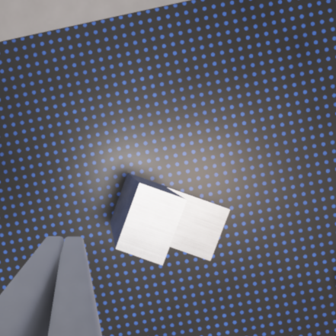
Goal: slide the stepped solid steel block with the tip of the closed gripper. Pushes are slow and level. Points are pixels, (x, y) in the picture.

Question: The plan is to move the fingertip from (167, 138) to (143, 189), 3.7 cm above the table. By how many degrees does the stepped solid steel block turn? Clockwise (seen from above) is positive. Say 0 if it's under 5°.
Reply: -19
